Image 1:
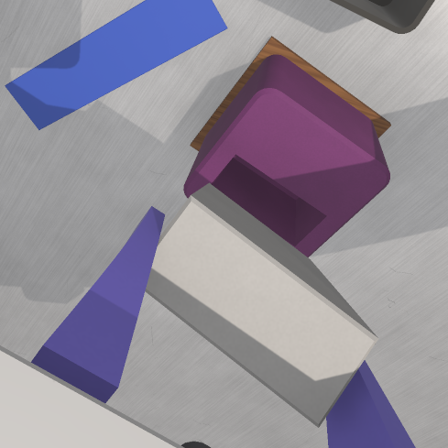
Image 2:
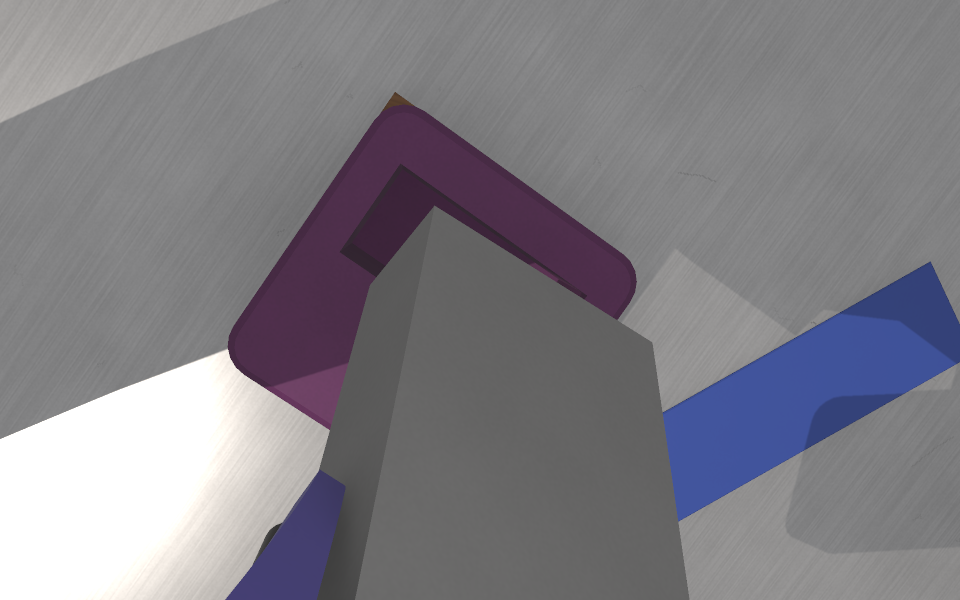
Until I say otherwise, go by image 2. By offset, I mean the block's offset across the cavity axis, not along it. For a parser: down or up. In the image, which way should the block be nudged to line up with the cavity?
up
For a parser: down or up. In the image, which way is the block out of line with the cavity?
down
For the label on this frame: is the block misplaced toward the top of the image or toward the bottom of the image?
Bottom
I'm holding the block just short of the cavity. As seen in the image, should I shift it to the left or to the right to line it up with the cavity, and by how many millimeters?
To the left, 7.3 mm
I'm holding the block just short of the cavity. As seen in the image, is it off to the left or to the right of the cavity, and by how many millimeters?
To the right, 7.3 mm
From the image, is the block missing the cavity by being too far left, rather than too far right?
No
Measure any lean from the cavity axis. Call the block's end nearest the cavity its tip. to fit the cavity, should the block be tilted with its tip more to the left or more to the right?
left
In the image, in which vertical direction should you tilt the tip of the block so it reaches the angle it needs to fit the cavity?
Down
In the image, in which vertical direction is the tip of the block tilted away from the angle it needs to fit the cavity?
Up
